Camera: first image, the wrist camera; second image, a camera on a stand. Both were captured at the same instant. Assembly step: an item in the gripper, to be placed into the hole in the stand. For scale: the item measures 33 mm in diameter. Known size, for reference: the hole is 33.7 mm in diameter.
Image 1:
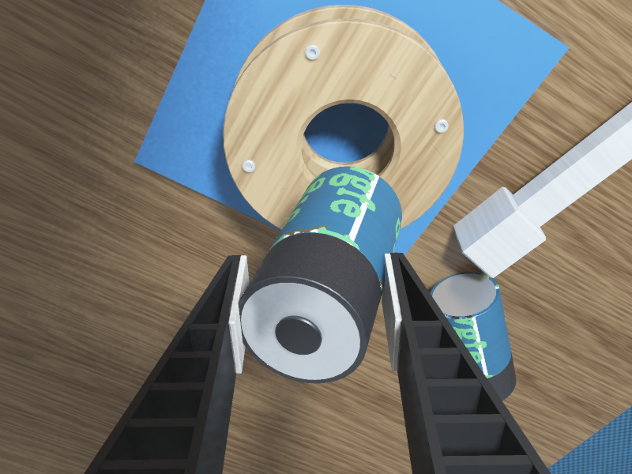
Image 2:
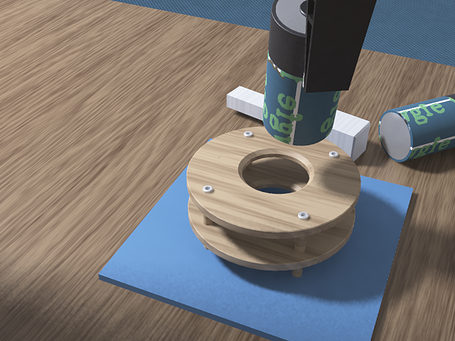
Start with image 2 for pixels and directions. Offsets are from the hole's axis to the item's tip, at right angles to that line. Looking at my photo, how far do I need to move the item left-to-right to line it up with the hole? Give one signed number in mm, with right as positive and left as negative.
-8.5 mm

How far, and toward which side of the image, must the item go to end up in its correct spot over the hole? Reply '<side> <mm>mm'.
left 8.5mm

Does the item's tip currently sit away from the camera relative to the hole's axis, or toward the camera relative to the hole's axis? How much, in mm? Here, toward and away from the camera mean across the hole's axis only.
away, 2.1 mm

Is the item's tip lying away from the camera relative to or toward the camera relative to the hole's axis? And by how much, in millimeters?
away, 2.1 mm

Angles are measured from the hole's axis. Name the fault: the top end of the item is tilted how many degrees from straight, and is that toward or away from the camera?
15 degrees toward the camera

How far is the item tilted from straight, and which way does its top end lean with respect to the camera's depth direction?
15 degrees, top end toward the camera

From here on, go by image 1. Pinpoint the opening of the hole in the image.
(348, 150)

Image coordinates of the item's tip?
(351, 212)

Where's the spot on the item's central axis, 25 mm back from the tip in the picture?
(333, 253)

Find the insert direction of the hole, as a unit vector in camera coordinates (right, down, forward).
[0.00, -0.55, 0.84]

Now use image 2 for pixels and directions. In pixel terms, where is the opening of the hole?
(276, 169)

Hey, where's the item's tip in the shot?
(297, 119)

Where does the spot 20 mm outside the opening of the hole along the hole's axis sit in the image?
(278, 136)

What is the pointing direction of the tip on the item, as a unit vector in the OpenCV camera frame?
[-0.01, 0.62, 0.78]

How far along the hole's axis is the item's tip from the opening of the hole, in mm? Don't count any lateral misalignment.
28.6 mm

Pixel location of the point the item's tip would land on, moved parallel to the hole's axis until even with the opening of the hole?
(293, 168)

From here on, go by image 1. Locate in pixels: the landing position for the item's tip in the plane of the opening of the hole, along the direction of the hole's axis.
(347, 172)
